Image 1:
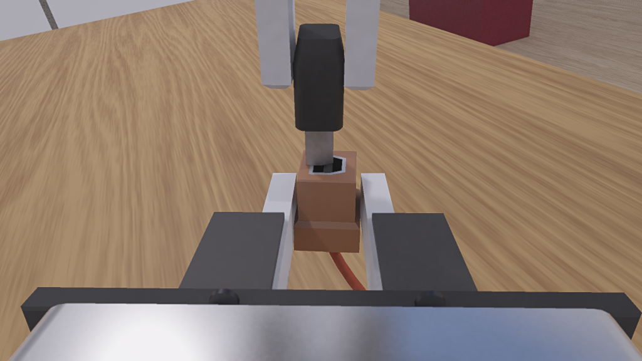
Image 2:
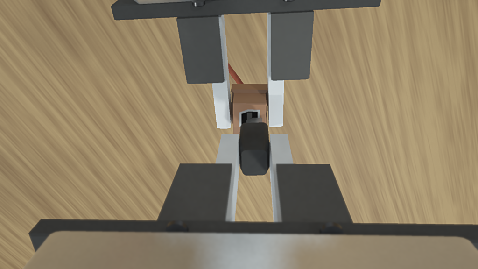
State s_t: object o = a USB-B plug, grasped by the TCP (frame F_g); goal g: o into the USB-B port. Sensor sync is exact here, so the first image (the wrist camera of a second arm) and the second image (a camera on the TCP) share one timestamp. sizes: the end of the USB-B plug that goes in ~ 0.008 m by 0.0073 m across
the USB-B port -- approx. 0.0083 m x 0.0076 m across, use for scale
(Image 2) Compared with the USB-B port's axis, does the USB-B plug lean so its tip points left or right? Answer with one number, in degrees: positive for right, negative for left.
+1

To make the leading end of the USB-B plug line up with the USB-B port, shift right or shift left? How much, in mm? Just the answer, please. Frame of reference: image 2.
left, 2.3 mm

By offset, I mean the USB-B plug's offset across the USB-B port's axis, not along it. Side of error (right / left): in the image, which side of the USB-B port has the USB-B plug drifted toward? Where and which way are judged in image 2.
Right

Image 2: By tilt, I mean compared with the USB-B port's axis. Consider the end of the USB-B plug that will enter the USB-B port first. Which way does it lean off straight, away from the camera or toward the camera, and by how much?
Away from the camera, 3°

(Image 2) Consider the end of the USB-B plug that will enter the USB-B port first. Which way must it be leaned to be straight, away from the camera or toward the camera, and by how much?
Toward the camera, 3°

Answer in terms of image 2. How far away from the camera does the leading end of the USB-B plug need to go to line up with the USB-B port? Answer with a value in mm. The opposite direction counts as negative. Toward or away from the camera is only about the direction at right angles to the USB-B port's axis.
-3.0

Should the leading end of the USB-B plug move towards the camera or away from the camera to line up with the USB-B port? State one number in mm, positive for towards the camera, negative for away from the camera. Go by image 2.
+3.0
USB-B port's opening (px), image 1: (328, 164)
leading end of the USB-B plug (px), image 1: (319, 157)
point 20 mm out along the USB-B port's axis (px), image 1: (327, 94)
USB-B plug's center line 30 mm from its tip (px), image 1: (319, 50)
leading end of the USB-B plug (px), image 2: (254, 125)
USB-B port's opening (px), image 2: (249, 119)
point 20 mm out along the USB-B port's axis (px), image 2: (249, 140)
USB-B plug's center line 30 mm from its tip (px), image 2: (254, 157)
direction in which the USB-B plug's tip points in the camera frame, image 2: [0.05, -0.43, 0.90]
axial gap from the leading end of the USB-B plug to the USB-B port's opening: 0.3 mm
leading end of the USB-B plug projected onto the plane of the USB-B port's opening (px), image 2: (254, 125)
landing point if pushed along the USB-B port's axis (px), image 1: (319, 158)
